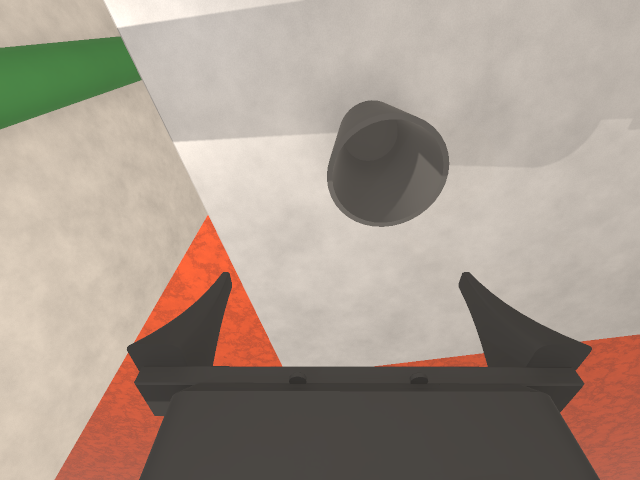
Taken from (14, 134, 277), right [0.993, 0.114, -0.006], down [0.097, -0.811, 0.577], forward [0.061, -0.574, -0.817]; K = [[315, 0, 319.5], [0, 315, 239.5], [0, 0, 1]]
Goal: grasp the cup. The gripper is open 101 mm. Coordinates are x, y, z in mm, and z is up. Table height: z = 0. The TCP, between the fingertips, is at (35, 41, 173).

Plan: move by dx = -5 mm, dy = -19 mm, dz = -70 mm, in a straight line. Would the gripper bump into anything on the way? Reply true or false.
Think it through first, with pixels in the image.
Path of the gripper's tip: (345, 278) to (326, 226)
Height above the table: 173 mm to 102 mm
Nothing is in the way.
Answer: false
